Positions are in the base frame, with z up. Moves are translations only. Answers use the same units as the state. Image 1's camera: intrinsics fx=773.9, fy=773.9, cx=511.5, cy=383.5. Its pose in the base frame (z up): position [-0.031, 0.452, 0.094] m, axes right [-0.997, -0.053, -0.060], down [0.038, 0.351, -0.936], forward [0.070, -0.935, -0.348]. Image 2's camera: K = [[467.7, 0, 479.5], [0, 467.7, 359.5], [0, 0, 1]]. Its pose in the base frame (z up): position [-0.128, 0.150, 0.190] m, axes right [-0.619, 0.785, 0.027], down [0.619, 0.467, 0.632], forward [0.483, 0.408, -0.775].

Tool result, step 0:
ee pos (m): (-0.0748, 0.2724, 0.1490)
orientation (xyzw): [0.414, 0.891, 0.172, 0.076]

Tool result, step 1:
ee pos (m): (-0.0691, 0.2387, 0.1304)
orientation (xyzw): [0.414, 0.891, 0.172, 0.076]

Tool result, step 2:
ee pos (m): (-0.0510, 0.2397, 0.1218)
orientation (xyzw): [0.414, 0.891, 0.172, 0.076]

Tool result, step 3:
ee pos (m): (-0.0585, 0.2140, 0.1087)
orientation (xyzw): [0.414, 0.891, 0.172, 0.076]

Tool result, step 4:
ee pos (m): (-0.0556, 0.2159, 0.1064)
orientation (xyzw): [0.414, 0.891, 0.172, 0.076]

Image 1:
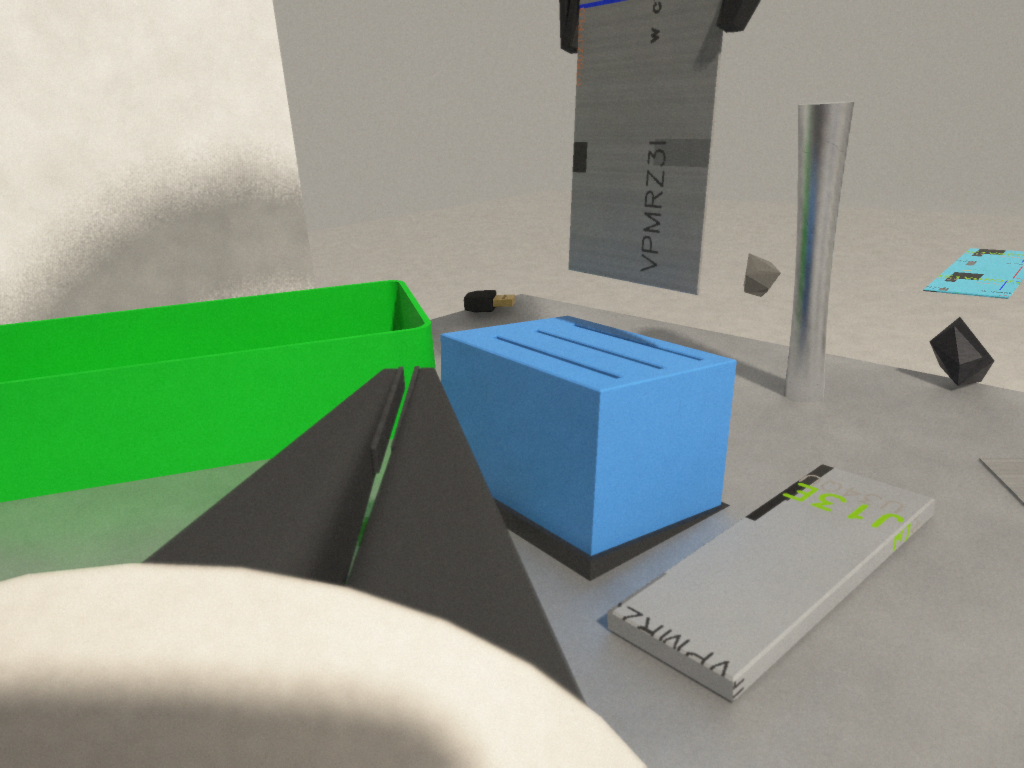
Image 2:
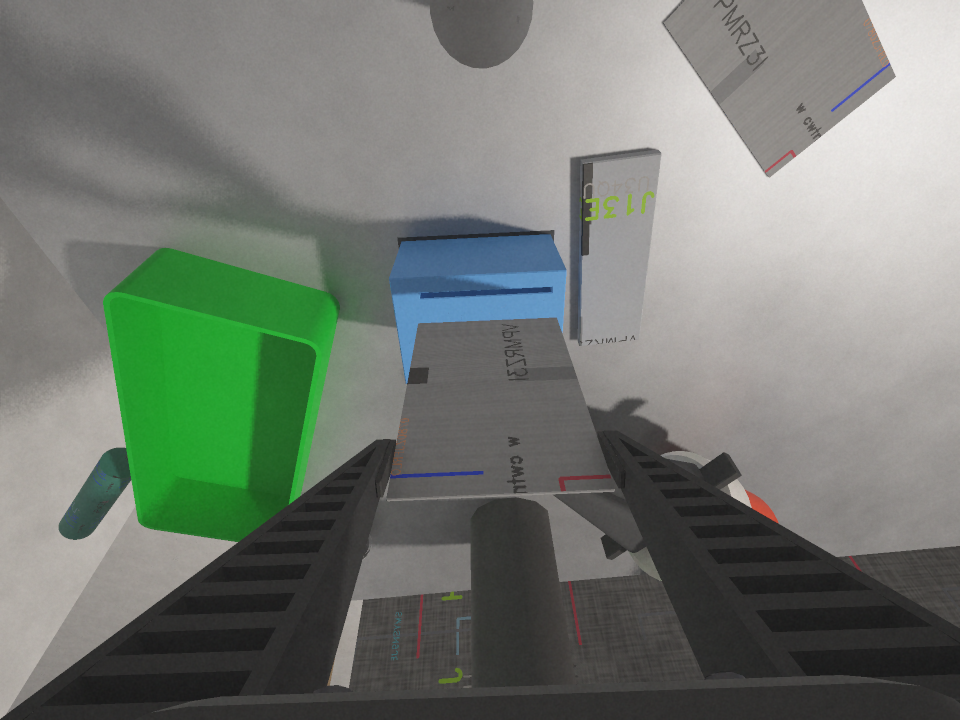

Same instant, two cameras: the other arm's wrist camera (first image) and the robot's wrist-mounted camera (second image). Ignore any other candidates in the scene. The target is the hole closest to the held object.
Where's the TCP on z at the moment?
0.1064 m
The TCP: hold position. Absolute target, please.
(-0.0556, 0.2159, 0.1064)
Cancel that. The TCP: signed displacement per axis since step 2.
(-0.0046, -0.0238, -0.0154)
